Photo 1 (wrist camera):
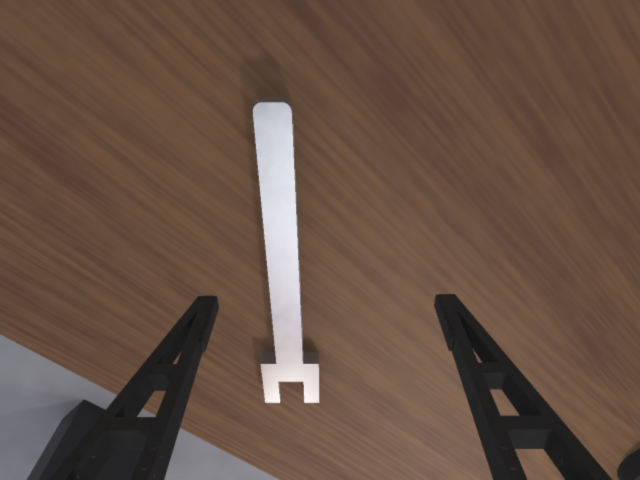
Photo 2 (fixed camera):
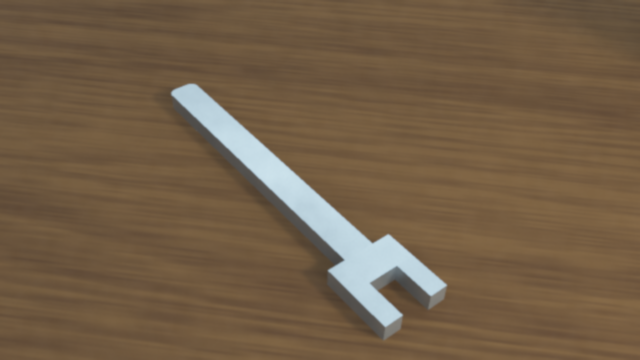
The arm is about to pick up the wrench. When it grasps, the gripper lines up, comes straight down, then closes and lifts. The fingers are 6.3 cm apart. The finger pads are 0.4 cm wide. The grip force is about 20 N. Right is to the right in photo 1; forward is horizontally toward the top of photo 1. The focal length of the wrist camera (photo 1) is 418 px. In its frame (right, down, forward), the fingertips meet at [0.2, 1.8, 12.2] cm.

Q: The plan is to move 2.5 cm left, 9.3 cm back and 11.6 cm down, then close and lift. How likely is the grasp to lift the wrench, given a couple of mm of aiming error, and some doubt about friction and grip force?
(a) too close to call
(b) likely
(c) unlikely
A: b

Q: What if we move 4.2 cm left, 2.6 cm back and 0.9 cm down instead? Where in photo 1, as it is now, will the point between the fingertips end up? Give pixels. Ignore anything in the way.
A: [204, 339]

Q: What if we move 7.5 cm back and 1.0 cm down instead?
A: [324, 424]

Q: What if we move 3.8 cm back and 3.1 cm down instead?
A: [324, 322]

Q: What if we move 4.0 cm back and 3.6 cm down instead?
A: [324, 316]

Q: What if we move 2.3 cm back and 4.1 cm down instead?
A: [325, 277]

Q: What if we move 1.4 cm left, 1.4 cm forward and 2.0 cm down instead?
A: [282, 224]

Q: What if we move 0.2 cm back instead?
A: [326, 306]
